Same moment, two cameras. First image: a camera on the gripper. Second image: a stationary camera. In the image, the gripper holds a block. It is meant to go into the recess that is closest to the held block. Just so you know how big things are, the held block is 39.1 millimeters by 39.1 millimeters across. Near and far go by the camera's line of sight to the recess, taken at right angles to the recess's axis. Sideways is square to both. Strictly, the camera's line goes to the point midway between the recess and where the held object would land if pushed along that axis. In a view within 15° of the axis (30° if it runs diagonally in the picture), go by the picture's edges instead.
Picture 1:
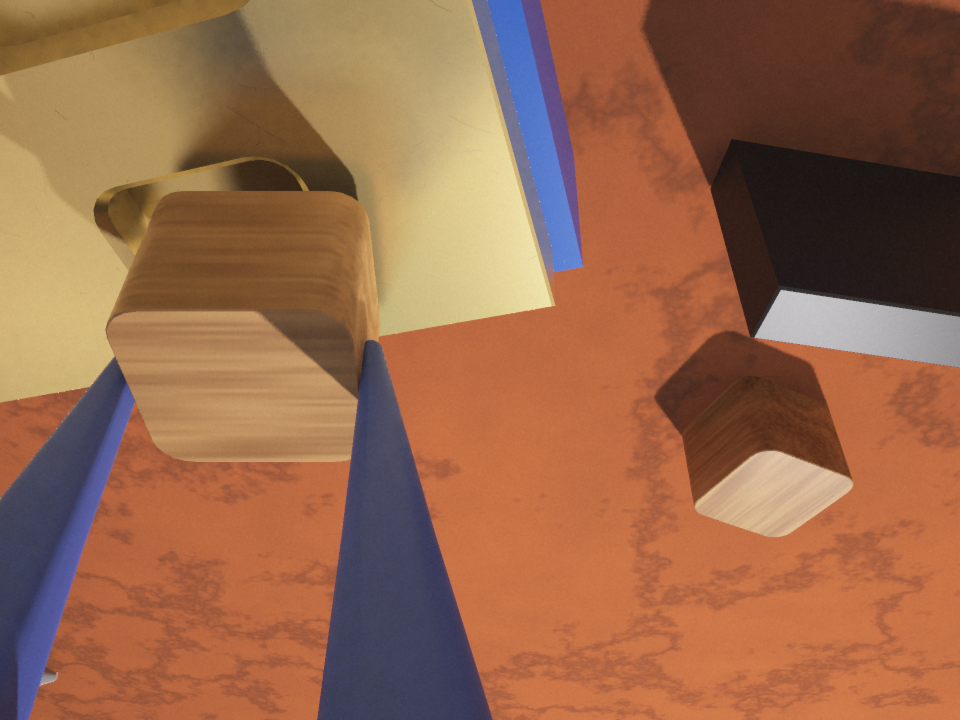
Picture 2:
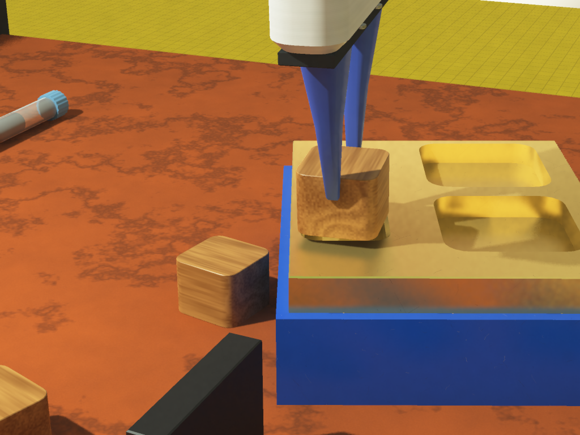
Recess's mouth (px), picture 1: [232, 262]
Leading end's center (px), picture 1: [274, 273]
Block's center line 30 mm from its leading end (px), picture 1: [246, 388]
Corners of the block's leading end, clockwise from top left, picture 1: [146, 189], [365, 189], [382, 343], [197, 343]
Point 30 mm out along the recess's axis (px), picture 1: [193, 371]
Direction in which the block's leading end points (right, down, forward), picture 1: [0.00, -0.73, 0.69]
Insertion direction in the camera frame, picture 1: [0.04, -0.72, 0.70]
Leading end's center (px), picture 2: [343, 220]
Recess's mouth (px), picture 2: [344, 222]
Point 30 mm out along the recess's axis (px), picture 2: [345, 165]
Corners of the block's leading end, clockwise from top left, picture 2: [315, 200], [391, 207], [374, 242], [294, 234]
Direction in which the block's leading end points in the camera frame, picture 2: [0.03, 0.90, 0.43]
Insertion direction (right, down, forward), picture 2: [0.00, 0.91, 0.40]
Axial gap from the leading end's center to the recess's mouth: 5.2 mm
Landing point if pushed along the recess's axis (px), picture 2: [343, 230]
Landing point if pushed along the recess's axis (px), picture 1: [279, 256]

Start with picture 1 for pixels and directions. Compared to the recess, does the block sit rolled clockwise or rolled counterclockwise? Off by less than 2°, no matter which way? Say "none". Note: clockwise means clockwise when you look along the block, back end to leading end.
Clockwise

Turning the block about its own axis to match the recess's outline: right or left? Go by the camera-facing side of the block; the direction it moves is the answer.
Left

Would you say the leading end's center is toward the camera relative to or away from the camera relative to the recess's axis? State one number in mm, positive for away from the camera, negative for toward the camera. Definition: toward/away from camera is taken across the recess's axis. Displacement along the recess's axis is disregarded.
-5.7

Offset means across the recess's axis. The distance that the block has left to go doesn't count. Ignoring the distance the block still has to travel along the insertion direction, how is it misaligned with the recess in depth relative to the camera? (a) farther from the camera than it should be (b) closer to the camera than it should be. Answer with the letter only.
b

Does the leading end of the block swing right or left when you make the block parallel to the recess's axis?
Right
